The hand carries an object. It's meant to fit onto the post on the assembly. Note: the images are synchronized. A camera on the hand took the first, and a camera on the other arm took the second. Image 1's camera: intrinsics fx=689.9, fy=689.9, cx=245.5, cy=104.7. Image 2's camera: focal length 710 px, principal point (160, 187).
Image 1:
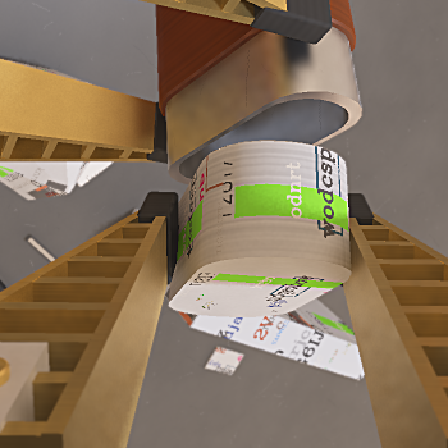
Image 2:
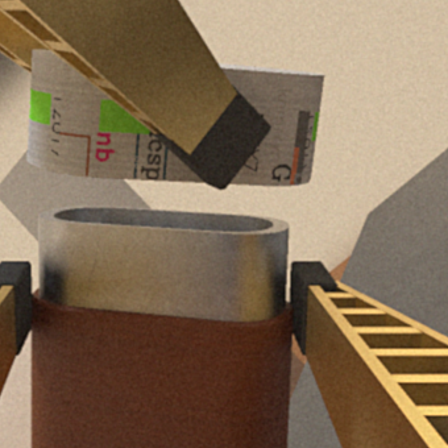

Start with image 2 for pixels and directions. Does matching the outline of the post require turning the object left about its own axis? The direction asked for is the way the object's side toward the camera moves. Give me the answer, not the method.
yes
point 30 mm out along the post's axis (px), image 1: (272, 265)
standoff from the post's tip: 11.9 mm
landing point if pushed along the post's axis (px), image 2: (169, 220)
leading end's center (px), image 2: (170, 167)
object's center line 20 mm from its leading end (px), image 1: (251, 277)

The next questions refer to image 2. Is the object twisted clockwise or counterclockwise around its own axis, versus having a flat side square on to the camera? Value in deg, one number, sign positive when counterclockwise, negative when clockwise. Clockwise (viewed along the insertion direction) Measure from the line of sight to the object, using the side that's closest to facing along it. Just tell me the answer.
+12
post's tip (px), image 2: (161, 218)
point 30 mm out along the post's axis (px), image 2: (164, 86)

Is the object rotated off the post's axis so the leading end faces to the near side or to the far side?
far side

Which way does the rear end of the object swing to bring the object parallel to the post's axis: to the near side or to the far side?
far side
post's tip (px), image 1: (259, 145)

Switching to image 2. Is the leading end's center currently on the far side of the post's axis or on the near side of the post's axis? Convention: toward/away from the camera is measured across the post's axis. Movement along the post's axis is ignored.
near side

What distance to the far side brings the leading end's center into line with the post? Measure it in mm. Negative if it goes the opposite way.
+2.3

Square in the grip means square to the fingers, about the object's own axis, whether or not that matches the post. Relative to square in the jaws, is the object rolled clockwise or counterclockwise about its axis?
clockwise

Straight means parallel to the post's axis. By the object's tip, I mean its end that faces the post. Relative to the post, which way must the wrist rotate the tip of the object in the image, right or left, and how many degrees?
Right, 4 degrees

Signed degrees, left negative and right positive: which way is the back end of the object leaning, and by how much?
+4°
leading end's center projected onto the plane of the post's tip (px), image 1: (247, 147)
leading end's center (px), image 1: (252, 192)
